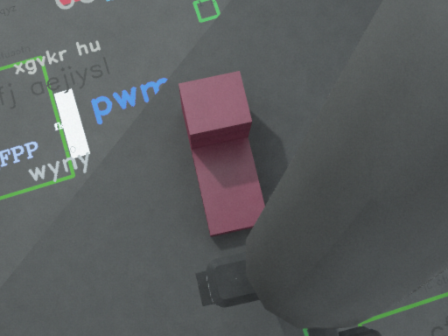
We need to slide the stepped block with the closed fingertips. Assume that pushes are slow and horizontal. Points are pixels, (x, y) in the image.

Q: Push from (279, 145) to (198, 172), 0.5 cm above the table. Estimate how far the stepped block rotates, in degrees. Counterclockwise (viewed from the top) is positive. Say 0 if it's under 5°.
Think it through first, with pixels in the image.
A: In the image, it goes mostly left.
The center of mass is at (219, 136). Projected to the push's height, it's at (218, 142).
The push's line passes below the center of mass.
Pushing left, below the center of mass, turns it clockwise.
Answer: -53
